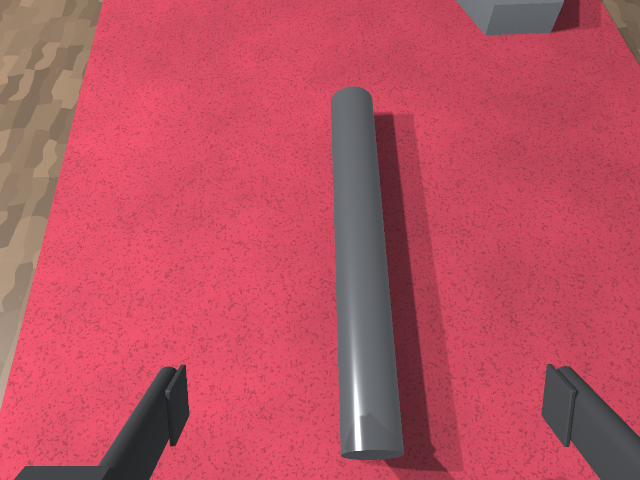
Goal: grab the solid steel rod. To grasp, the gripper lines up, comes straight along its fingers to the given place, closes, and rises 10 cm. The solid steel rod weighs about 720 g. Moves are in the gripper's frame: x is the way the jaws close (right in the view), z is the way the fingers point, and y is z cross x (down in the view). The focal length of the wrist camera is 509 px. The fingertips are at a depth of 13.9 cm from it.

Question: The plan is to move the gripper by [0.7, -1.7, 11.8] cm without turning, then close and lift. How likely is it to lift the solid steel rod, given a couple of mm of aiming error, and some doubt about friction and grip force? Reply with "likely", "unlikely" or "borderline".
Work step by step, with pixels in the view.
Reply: Open fingertips: [262, 233] and [460, 232]
Their height above the table: 1.5 cm
Way in: clear.
The fingers overlap it by 2.1 cm from their tips.
Width at the pads: 2.4 cm
Once gripped, the pads press on it head-on.
Weight: about 720 g
Center of mass: [359, 243]
The pads can hold that.
Answer: likely

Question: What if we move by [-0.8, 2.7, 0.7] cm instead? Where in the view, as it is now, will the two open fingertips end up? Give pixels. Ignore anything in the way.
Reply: [172, 460] and [497, 461]

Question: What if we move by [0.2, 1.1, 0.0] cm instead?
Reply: [199, 426] and [548, 427]

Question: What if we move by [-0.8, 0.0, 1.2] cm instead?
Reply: [172, 368] and [499, 367]

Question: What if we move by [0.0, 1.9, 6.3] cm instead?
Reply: [232, 350] and [473, 349]
